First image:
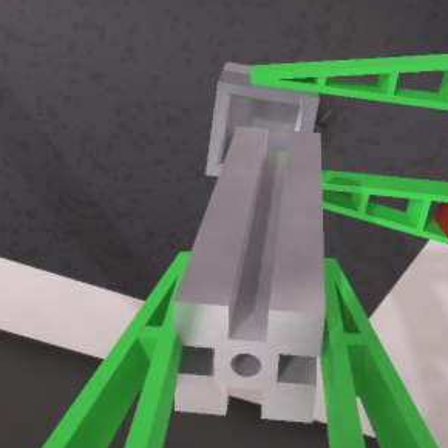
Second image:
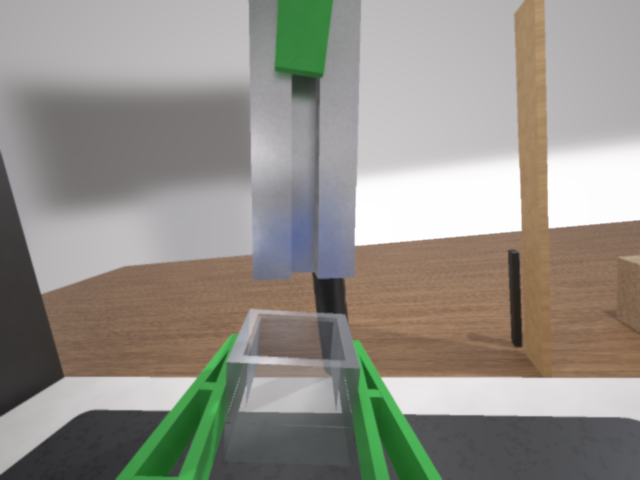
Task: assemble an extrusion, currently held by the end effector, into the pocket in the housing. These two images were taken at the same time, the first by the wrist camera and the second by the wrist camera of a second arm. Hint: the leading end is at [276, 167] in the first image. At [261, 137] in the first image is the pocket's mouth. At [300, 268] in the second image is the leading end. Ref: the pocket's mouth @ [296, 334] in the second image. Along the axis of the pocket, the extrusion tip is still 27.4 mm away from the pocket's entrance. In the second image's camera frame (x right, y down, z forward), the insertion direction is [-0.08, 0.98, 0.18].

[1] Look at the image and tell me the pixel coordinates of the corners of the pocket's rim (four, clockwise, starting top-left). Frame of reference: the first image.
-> [229, 96], [303, 108], [291, 175], [220, 164]
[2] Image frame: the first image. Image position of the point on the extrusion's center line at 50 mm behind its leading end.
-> [263, 251]
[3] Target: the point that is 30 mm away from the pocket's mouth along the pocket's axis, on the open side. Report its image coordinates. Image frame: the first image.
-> [258, 167]
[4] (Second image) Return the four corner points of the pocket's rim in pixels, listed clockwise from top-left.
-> [260, 314], [333, 319], [341, 358], [247, 353]
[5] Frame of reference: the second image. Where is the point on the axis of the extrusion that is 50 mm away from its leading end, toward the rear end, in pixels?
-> [301, 115]
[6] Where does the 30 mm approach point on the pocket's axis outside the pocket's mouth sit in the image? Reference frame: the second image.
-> [301, 256]
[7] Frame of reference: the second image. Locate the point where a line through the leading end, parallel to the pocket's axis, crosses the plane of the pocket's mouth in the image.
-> [295, 342]
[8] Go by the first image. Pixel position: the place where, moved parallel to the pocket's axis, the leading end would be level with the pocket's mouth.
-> [276, 139]
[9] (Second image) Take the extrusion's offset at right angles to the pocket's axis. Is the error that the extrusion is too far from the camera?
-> No
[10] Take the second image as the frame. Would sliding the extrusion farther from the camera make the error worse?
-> No
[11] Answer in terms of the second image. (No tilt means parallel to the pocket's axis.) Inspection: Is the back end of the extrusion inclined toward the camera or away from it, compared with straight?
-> The back end is inclined 3.4° away from the camera.
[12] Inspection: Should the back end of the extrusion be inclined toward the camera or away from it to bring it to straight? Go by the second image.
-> The back end should be inclined 3.4° toward the camera.
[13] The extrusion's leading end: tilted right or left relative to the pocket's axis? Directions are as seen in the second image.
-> right
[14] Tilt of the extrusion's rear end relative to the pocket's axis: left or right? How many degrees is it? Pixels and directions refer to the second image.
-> left, 3.7°
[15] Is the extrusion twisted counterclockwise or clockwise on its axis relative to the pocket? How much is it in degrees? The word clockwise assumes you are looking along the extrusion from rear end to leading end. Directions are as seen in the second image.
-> counterclockwise, 5.8°
